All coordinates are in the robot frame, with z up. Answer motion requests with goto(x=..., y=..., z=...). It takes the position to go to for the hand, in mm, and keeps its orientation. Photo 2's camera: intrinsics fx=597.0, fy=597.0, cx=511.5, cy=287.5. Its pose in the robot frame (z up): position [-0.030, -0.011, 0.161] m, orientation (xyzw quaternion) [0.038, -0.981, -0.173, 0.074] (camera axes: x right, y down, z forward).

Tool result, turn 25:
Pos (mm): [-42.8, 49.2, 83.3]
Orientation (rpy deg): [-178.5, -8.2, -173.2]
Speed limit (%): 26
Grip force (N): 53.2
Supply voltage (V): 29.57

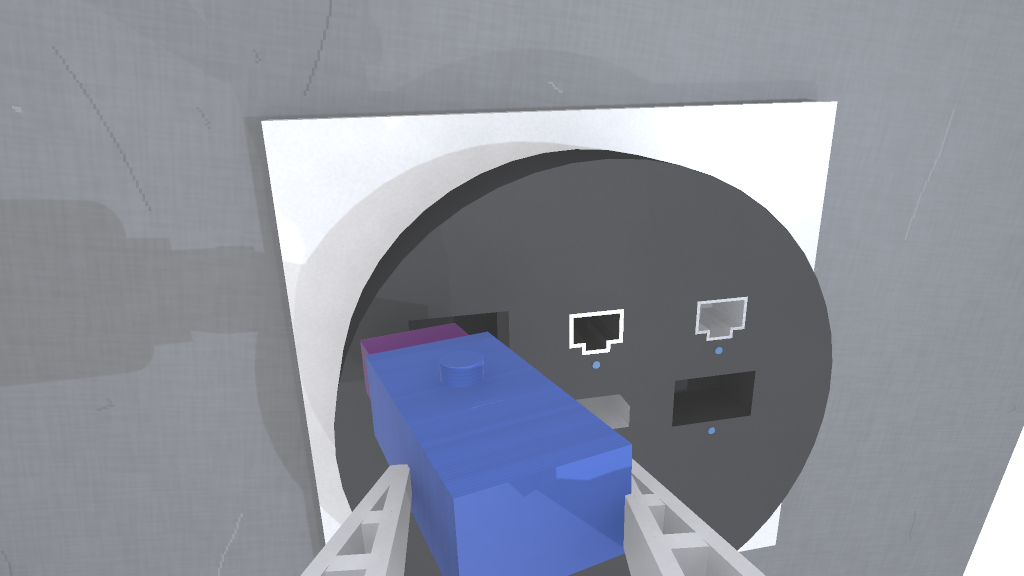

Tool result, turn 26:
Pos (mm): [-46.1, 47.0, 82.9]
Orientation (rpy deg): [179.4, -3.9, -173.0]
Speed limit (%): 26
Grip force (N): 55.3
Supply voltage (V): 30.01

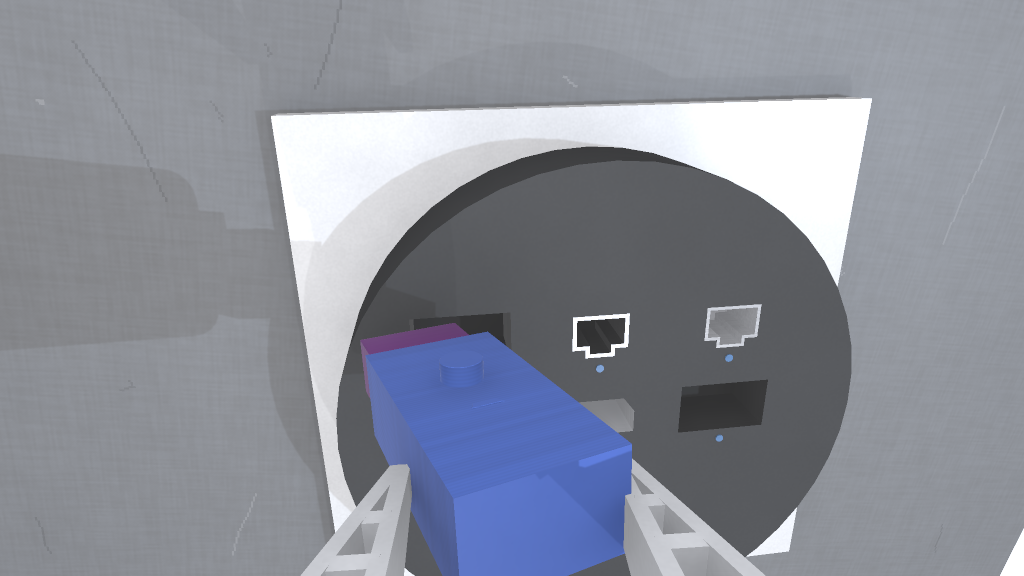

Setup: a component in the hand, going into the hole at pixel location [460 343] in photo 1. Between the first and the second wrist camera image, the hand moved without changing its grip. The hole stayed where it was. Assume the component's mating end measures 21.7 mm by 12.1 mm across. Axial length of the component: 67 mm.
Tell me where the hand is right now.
[-46.1, 47.0, 82.9]
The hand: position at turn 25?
[-42.8, 49.2, 83.3]
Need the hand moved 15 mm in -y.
goto(x=-46.1, y=32.0, z=82.9)
